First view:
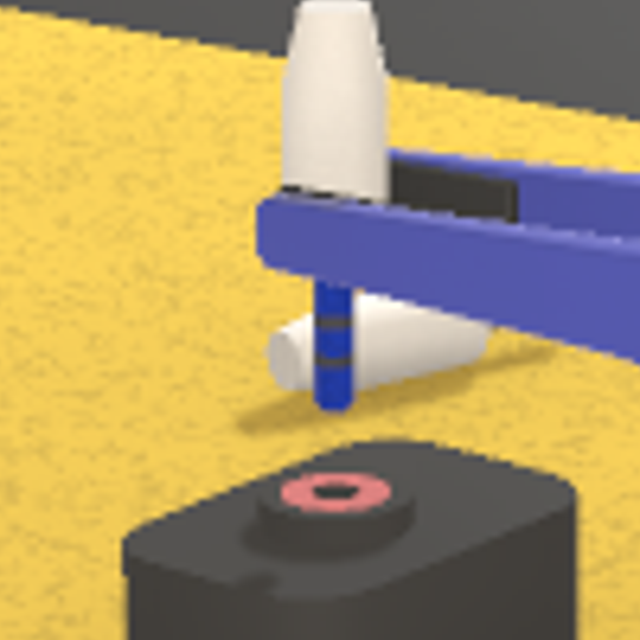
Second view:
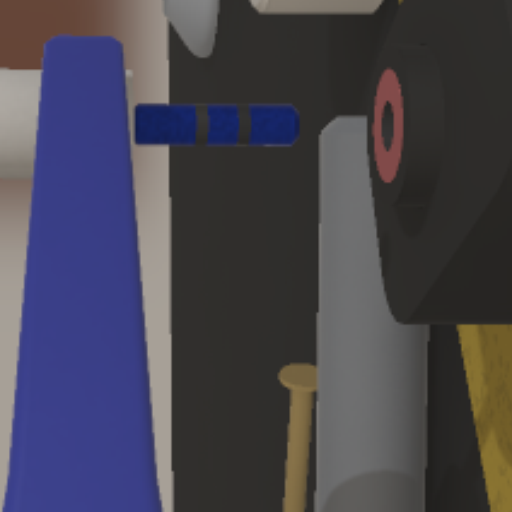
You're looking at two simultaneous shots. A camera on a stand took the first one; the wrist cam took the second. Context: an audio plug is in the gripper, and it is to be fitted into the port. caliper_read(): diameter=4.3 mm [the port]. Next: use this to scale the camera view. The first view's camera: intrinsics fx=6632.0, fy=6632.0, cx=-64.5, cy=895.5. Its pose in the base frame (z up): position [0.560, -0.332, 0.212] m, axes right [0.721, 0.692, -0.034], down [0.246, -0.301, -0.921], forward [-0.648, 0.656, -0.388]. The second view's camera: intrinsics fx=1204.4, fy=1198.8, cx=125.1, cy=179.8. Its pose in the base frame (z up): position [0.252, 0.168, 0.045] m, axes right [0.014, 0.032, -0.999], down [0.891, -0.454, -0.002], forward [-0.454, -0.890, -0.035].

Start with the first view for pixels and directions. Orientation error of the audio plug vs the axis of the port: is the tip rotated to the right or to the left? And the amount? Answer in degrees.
1° left
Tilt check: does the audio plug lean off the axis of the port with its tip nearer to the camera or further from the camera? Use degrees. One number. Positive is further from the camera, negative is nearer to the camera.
0
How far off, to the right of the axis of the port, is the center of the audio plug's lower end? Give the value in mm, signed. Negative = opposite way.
0.0
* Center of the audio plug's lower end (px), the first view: (334, 408)
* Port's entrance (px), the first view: (335, 492)
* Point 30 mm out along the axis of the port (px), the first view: (332, 160)
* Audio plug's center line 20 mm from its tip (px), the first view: (334, 185)
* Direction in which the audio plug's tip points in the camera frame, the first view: [0.02, 0.92, 0.38]
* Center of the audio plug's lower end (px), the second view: (297, 125)
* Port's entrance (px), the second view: (388, 126)
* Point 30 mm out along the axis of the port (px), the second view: (31, 124)
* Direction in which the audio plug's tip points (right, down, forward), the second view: [1.00, 0.00, 0.05]
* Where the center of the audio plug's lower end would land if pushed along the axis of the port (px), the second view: (387, 125)
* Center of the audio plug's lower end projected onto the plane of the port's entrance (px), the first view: (335, 492)
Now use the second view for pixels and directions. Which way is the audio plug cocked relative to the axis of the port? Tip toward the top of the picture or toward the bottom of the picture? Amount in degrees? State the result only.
0°
